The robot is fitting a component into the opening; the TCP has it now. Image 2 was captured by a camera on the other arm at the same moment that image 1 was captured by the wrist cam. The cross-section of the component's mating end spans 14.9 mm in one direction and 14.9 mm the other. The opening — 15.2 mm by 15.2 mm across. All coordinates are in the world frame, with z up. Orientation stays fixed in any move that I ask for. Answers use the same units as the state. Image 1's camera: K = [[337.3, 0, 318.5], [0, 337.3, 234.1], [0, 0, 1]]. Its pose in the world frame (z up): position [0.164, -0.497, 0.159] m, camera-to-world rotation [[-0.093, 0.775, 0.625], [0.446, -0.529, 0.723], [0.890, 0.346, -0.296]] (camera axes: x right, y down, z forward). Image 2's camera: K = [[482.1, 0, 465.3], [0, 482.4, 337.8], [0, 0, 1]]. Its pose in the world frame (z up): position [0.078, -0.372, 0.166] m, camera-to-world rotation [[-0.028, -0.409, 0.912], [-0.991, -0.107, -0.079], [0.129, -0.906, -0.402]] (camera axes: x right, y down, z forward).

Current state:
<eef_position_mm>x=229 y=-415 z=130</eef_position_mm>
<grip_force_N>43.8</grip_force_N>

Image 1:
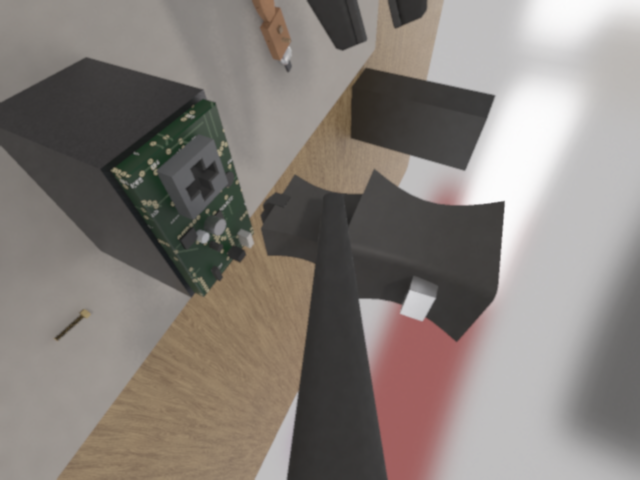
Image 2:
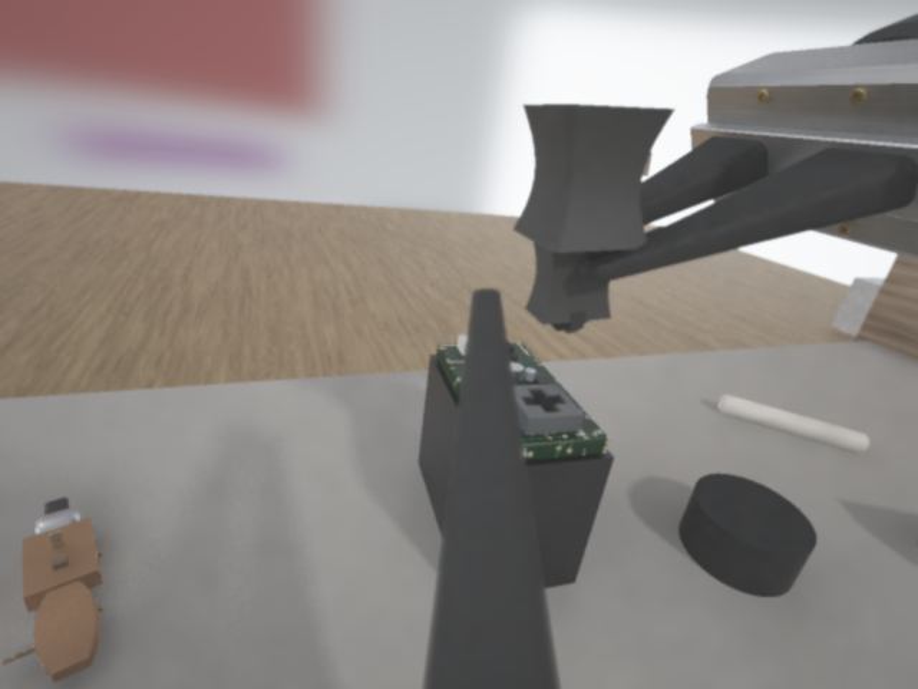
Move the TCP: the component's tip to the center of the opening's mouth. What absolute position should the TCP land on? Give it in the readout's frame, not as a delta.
x=228 y=-413 z=102
